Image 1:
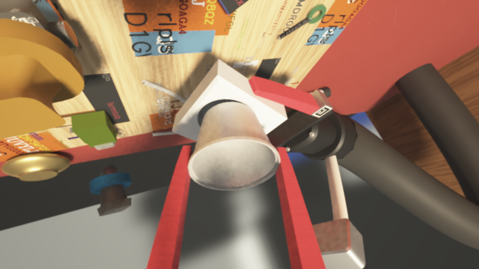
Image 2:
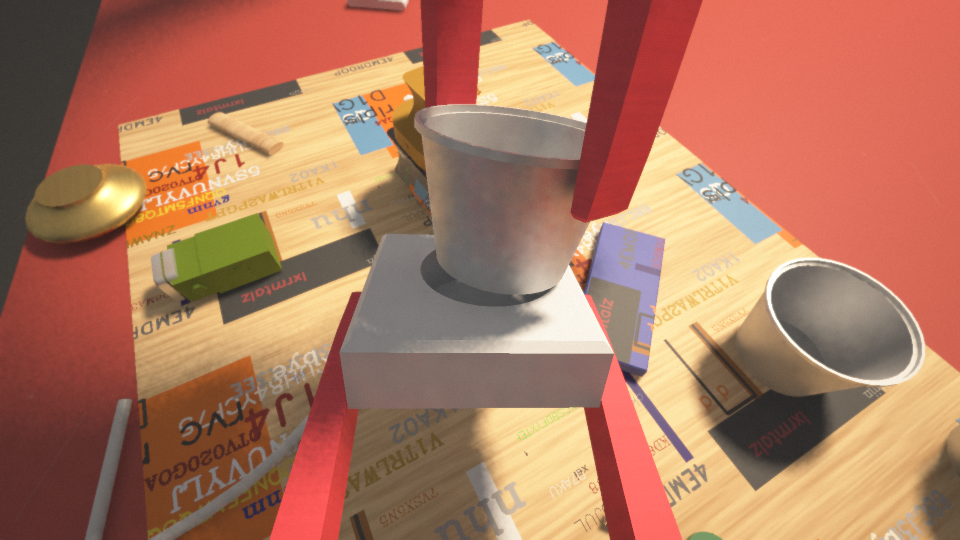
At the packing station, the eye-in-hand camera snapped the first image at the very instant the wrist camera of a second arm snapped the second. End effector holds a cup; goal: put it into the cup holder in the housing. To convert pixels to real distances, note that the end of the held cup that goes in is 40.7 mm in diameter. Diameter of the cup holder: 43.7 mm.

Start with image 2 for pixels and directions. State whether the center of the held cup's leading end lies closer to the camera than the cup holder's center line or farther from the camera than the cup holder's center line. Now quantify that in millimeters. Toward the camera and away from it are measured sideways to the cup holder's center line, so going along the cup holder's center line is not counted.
Closer, 1 mm

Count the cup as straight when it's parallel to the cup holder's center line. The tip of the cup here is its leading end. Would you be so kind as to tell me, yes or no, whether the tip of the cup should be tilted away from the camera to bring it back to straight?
No

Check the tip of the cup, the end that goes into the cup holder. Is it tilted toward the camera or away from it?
Away from it

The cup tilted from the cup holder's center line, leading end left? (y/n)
Yes

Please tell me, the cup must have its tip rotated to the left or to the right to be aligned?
To the right.

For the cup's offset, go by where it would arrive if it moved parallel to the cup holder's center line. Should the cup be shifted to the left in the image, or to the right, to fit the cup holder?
It should be shifted to the left.
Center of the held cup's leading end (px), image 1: [230, 123]
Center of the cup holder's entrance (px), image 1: [226, 120]
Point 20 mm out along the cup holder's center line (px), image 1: [225, 141]
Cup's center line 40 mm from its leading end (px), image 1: [234, 168]
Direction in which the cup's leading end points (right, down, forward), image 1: [-0.10, -0.75, 0.66]
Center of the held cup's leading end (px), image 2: [500, 257]
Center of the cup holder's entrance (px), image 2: [488, 268]
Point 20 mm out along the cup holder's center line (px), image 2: [492, 210]
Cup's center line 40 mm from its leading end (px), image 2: [522, 127]
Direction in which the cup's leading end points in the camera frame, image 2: [-0.12, 0.85, 0.52]
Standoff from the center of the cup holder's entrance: 5 mm
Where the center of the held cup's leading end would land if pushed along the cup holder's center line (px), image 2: [499, 270]
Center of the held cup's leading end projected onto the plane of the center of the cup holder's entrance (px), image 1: [229, 118]

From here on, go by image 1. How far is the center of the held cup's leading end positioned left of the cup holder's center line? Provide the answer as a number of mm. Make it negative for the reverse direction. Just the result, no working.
-3

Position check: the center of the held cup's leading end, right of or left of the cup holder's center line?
Right
